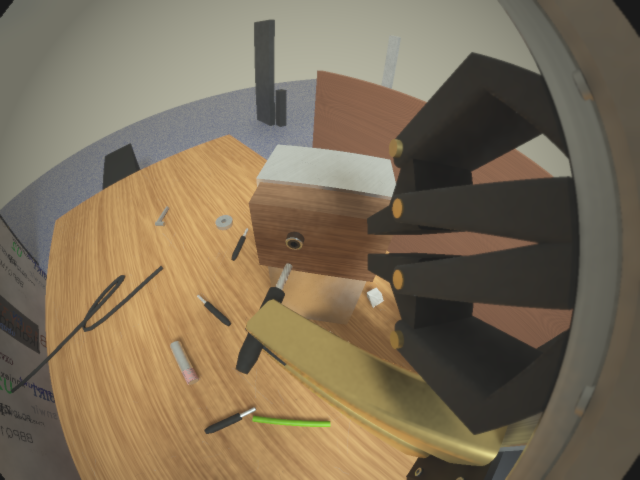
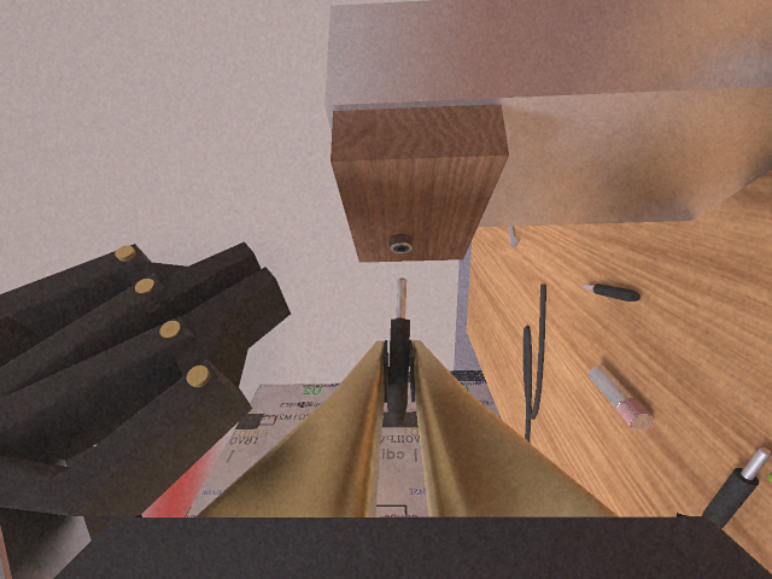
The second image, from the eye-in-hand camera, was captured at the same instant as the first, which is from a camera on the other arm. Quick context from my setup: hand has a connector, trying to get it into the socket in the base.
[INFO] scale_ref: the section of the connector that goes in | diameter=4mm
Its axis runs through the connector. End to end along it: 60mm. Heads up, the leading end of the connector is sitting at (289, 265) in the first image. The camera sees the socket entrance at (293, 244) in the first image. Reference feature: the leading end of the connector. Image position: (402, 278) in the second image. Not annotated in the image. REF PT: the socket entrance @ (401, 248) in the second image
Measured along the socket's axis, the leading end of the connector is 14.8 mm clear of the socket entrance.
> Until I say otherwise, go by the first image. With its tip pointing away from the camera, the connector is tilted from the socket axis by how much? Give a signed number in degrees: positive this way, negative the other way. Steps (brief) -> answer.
Tip at (289, 265)
50 mm back along its center line: (250, 351)
If it were straight, that would be at (266, 357)
The difference has a component of 1.1 px nearer to the camera
At about 0.51 px/mm, that's 1.1 / 0.51 = 2.2 mm
Its tail end leans asin(2.2 / 50) = 3° that way, so its tip points further from the camera
Answer: 3
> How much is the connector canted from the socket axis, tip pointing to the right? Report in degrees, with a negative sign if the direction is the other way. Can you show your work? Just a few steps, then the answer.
Tip at (289, 265)
50 mm back along its center line: (250, 351)
If it were straight, that would be at (266, 357)
The difference has a component of 16.5 px to the left
At about 2.38 px/mm, that's 16.5 / 2.38 = 6.9 mm
Its tail end leans asin(6.9 / 50) = 8° that way, so its tip points to the right
Answer: 8
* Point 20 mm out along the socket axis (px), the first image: (286, 273)
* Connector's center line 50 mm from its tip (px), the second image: (397, 397)
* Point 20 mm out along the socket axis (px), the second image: (402, 290)
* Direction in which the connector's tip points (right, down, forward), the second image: [0.05, -0.98, 0.19]
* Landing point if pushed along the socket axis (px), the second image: (401, 248)
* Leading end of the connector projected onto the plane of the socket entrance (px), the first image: (294, 244)
